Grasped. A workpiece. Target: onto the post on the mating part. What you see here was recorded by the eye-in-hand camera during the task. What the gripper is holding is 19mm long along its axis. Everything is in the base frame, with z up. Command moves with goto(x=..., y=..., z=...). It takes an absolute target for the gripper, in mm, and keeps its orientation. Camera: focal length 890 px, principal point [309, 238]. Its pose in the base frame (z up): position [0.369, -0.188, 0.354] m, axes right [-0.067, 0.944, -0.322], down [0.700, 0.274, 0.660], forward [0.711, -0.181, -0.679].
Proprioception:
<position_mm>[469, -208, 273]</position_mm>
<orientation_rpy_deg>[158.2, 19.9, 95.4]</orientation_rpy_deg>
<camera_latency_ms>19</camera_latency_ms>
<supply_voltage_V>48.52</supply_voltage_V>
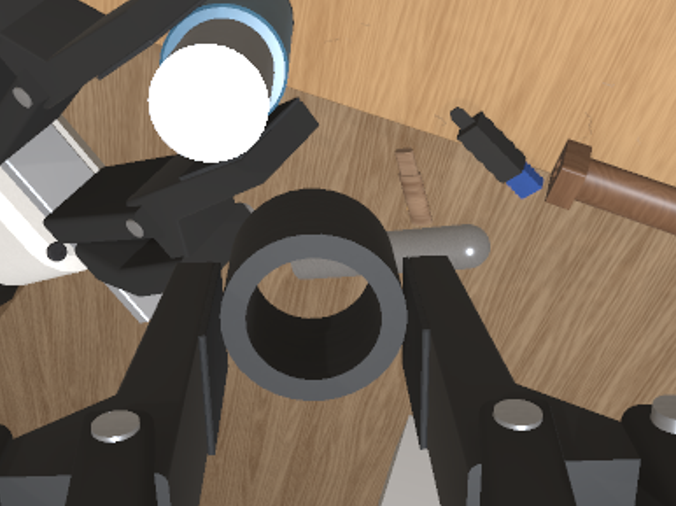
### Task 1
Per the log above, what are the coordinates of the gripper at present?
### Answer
[469, -208, 273]
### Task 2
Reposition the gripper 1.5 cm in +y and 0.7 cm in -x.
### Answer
goto(x=462, y=-193, z=273)
